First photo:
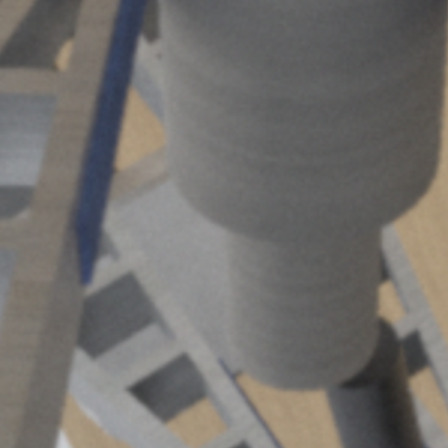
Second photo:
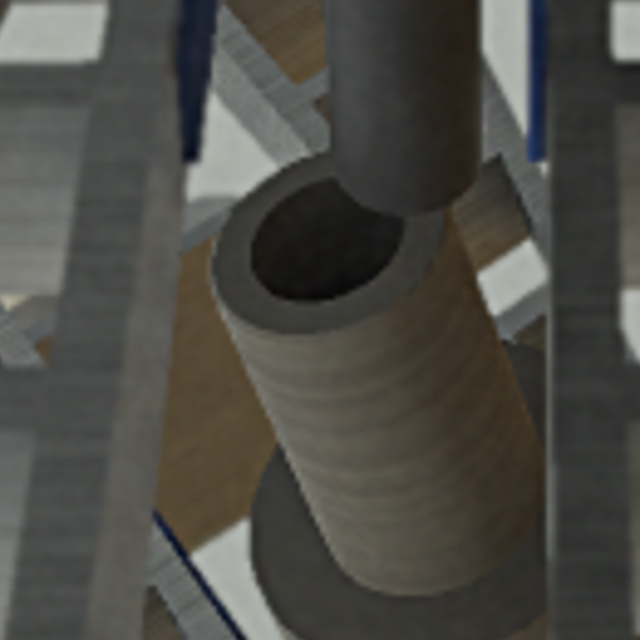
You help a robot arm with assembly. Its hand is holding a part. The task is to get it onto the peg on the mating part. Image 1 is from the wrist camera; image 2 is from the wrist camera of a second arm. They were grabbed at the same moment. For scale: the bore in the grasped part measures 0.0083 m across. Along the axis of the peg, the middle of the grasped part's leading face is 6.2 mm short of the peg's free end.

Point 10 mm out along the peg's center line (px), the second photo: [411, 270]
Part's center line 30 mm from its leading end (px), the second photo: [471, 581]
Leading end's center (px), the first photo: [302, 335]
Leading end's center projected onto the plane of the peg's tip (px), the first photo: [312, 370]
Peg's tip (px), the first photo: [357, 349]
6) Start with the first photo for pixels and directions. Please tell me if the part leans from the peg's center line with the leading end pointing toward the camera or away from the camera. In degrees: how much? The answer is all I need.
Toward, 10°
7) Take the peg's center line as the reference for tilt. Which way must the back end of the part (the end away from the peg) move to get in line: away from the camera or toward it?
Toward it
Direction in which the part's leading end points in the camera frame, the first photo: [-0.06, 0.80, 0.60]
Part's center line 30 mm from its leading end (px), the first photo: [305, 67]
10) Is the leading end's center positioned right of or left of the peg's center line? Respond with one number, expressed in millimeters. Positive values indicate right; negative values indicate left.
-4.2
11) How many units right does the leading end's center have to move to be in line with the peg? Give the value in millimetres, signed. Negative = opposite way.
4.2
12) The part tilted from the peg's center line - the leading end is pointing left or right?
Left
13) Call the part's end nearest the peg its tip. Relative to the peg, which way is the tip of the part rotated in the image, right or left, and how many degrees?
Left, 12 degrees
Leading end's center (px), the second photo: [327, 238]
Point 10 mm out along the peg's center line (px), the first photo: [341, 291]
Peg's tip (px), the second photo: [407, 153]
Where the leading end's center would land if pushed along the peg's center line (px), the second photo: [323, 164]
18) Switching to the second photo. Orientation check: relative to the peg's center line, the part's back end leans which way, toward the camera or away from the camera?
Toward
